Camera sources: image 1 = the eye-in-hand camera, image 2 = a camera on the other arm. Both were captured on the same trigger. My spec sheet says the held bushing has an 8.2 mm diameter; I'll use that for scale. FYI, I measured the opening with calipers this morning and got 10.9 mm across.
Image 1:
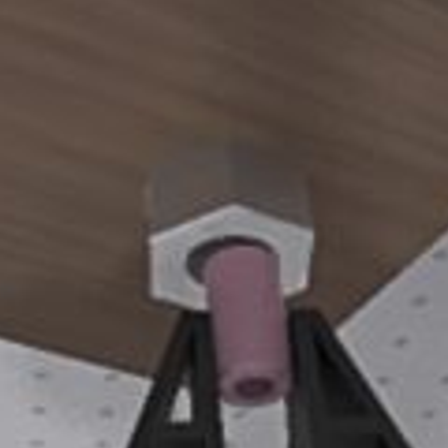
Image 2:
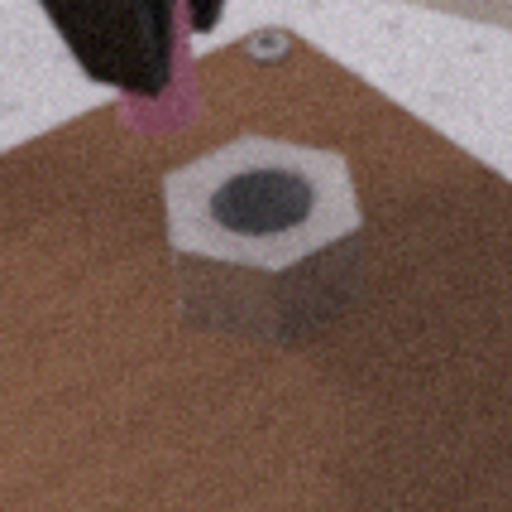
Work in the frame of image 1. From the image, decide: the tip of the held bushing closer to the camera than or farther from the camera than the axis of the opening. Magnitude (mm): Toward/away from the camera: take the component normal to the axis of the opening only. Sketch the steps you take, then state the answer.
Image 1: leading end at [240, 269], opening at [230, 266]
Image 2: leading end at [160, 112], opening at [261, 197]
Let g be the gap along the axis, d the offset away from image 1's camera, and s the offset to the right in image 1
s ≈ 1.2 mm
In image 1 it looks 0.4 mm out along the axis: 0.8 g + 0.6 d = 0.4
In image 2 it looks -9.6 mm across the axis (right is positive): 0.95 d + 0.32 s = -9.6
Solving: g = 8.4 mm, d = -10.5 mm
Answer: Closer, 10.5 mm

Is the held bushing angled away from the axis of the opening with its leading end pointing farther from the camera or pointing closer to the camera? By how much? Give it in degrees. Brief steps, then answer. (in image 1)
If it were straight, the held bushing would be seen about 54° from end-on
It's seen about 52° from end-on
Its rear end leans 54 - 52 = 2° closer to the camera, so its leading end points farther from the camera
Answer: Farther, 2°

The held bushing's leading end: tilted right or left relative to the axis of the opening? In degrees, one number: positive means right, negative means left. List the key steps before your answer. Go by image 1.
Leading end at [240, 269]
10 mm back along its center line: [249, 345]
If it were straight, that would be at [248, 346]
The difference has a component of 0.5 px right
At about 9.62 px/mm, that's 0.5 / 9.62 = 0.1 mm
Its rear end leans asin(0.1 / 10) = 1° that way, so its leading end points left
Answer: -1

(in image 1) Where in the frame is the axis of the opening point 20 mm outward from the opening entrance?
[243, 411]

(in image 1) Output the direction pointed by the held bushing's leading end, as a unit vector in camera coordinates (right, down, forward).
[0.00, -0.73, 0.69]

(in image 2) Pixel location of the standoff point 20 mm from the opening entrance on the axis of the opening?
[249, 35]

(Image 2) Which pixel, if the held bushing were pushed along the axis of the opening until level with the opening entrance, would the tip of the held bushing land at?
[168, 176]

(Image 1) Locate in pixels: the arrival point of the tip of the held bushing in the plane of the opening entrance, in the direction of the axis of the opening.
[234, 210]
